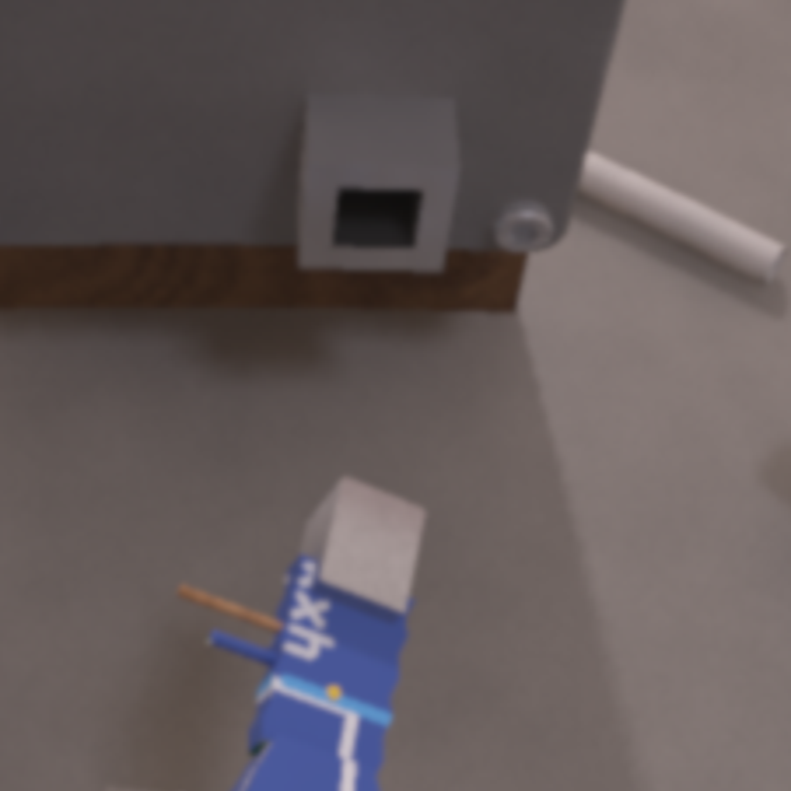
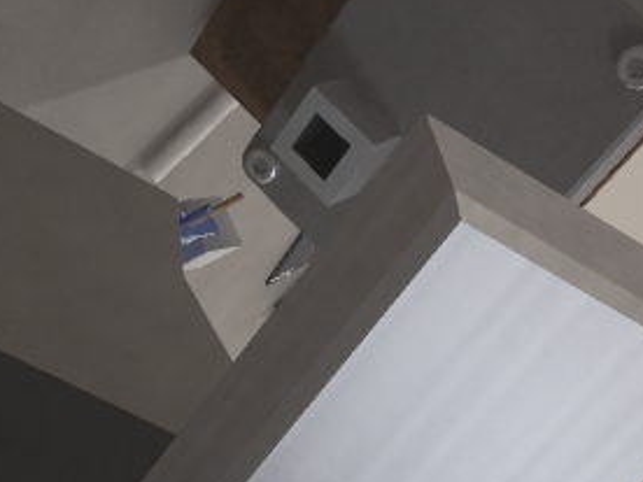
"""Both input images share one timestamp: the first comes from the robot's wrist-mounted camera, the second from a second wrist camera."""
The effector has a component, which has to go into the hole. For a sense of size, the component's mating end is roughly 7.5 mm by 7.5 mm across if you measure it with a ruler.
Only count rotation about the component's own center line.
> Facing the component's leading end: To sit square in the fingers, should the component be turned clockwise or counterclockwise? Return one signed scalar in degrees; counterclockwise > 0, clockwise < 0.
-23

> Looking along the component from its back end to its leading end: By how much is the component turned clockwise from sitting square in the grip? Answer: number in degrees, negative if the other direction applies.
23

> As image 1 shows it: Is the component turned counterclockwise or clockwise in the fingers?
clockwise

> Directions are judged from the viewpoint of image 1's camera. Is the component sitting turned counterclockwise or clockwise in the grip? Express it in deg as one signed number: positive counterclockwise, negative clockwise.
-23
